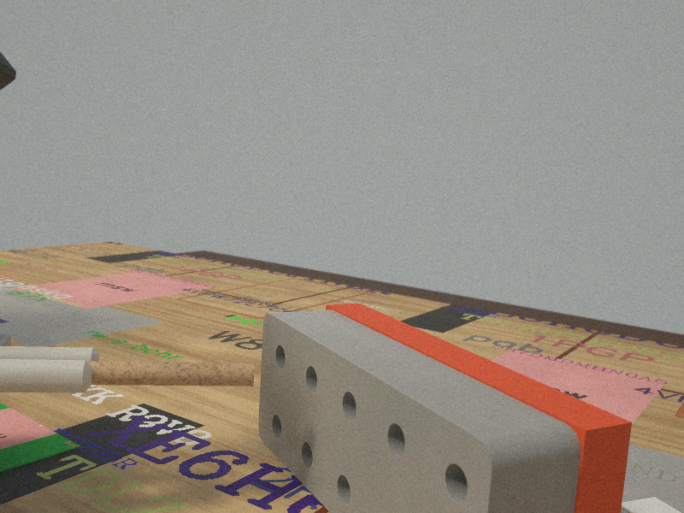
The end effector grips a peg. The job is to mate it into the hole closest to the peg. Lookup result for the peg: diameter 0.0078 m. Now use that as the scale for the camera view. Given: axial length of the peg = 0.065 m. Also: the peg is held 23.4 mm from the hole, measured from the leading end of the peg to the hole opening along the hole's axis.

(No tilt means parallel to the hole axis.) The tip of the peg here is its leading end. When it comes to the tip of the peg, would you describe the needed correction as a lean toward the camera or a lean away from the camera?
Away
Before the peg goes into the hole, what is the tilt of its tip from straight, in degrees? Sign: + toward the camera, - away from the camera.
+16°
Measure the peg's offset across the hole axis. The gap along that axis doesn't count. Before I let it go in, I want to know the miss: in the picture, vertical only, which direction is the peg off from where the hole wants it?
Up
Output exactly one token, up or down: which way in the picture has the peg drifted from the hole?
up
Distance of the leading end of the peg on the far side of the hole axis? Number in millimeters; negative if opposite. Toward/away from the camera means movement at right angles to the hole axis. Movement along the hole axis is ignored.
-3.6
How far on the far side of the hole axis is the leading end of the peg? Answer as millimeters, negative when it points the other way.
-3.6
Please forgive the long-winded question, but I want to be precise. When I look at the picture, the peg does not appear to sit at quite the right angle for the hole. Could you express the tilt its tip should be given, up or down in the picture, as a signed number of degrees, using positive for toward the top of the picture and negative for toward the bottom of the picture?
+6°
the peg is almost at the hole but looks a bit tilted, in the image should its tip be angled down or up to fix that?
its tip should be angled up.
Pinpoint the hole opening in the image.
(311, 379)
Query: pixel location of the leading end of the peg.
(253, 374)
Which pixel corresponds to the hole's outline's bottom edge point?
(312, 392)
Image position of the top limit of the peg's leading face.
(253, 363)
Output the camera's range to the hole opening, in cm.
26.4 cm
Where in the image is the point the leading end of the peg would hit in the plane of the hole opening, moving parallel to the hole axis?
(314, 368)
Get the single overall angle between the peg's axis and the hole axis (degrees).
17°
